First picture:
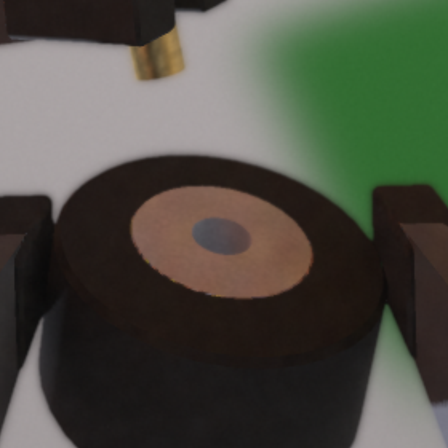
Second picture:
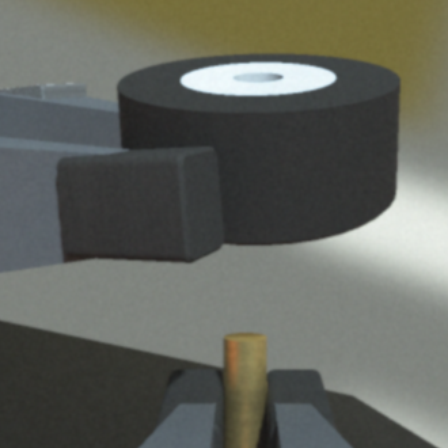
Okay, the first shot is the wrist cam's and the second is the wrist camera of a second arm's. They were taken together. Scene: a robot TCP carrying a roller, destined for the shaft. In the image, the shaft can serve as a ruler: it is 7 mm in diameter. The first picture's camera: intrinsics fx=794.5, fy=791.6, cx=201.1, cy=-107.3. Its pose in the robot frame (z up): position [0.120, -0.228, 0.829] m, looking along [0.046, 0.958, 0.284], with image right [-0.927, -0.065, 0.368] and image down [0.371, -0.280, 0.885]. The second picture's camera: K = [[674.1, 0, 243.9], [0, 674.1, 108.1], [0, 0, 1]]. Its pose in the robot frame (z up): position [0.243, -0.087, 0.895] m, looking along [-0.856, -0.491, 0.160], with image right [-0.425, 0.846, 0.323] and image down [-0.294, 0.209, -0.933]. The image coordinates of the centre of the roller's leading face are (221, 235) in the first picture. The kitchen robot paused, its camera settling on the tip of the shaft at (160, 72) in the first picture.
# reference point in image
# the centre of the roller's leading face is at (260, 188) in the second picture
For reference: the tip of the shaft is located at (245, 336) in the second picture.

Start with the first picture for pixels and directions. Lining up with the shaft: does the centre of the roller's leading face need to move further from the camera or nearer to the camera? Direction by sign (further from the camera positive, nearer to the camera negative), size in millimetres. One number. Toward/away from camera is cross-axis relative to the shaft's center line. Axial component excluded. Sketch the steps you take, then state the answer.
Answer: The first picture: leading end at (221, 235), shaft at (160, 72)
The second picture: leading end at (260, 188), shaft at (245, 336)
Let g be the gap along the axis, d the offset away from the first picture's camera, and s the offset to the right in the first picture
s ≈ 3.7 mm
In the first picture it looks 23.0 mm out along the axis: 0.97 g - 0.22 d = 23.0
In the second picture it looks 2.5 mm across the axis (right is positive): 0.84 d + 0.54 s = 2.5
Solving: g = 23.8 mm, d = 0.6 mm
=> -0.6
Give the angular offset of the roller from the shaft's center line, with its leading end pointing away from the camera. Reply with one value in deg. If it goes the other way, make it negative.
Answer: -11
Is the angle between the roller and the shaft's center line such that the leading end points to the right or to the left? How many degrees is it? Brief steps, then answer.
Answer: Leading end at (221, 235)
10 mm back along its center line: (210, 300)
If it were straight, that would be at (236, 306)
The difference has a component of 23.9 px to the left
At about 7.31 px/mm, that's 23.9 / 7.31 = 3.3 mm
Its back end leans asin(3.3 / 10) = 19° that way, so its leading end points to the right
=> right, 19 degrees
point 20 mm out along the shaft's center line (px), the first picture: (190, 217)
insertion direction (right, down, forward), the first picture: [-0.20, -0.98, -0.02]
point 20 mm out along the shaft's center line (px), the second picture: (245, 211)
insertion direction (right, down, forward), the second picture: [0.00, 0.99, -0.13]
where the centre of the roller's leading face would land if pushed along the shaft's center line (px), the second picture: (260, 333)
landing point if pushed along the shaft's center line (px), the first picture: (186, 65)
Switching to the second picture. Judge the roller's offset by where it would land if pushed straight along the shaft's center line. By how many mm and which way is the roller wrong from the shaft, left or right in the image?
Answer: 2.5 mm right
